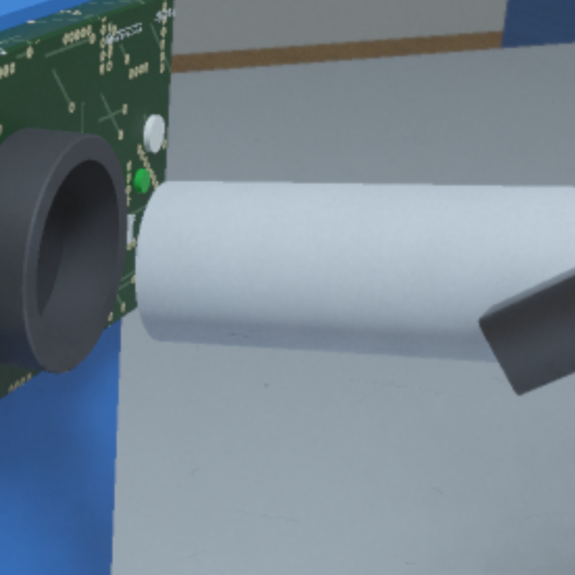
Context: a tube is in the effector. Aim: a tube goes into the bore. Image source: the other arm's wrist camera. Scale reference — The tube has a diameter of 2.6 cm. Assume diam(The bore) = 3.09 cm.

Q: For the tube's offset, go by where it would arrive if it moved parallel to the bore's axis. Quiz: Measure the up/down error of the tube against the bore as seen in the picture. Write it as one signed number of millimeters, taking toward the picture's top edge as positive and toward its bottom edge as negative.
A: +1 mm

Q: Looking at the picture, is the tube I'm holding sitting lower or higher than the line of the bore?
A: higher

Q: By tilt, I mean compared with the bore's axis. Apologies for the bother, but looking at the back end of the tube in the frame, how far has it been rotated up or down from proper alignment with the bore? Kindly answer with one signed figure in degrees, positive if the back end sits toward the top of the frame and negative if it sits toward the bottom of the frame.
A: +5°

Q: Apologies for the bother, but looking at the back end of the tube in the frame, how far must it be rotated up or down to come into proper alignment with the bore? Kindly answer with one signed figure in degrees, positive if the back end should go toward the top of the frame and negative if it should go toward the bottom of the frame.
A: -5°

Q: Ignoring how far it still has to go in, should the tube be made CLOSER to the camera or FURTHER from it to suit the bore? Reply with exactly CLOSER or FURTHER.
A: CLOSER

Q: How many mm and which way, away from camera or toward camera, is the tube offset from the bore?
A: 9 mm away from the camera.
